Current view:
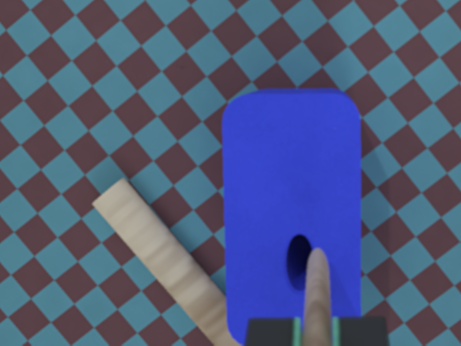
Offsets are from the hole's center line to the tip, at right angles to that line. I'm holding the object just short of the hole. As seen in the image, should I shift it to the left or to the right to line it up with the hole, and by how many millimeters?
To the left, 5 mm
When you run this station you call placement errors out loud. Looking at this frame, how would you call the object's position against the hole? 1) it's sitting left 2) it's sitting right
2
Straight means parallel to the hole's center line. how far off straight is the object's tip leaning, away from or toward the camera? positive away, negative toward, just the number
+2°
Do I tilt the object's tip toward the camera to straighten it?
Yes.
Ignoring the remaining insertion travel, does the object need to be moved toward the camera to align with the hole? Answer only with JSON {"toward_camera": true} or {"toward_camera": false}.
{"toward_camera": false}
